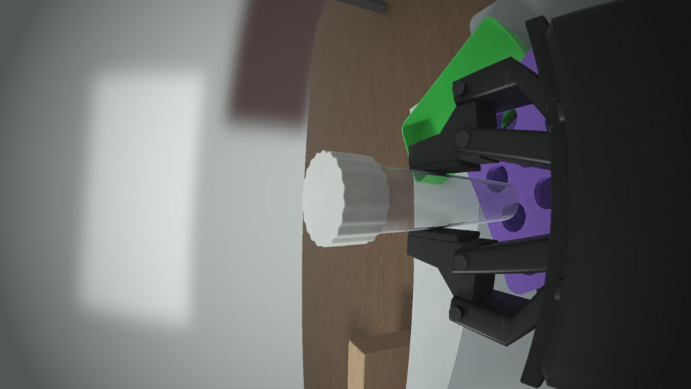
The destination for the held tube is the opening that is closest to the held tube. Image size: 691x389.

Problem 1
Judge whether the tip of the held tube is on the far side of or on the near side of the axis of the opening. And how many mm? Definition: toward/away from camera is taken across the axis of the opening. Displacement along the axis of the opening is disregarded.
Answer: 4 mm to the far side
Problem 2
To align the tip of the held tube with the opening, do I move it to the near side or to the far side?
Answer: Near side
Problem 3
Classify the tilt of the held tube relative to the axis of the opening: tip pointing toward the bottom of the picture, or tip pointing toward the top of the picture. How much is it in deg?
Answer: 1° up
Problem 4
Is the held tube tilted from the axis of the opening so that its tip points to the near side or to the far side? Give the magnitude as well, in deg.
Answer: 11° to the far side
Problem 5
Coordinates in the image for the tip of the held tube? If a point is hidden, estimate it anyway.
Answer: (503, 201)
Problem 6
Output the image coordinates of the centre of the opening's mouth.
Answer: (547, 192)
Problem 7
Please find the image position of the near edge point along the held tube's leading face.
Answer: (518, 203)
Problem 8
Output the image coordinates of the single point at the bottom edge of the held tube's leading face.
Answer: (501, 218)
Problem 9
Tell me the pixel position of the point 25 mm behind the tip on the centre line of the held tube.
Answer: (480, 201)
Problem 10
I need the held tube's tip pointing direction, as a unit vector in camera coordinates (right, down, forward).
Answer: [0.86, 0.02, 0.52]
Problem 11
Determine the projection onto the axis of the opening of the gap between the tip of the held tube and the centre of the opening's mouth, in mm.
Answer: 45
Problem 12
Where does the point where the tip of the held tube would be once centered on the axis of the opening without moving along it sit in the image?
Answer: (510, 185)
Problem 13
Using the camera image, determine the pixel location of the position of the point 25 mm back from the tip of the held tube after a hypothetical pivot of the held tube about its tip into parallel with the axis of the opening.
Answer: (472, 198)
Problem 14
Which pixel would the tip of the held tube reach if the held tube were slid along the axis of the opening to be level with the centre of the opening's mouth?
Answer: (541, 204)
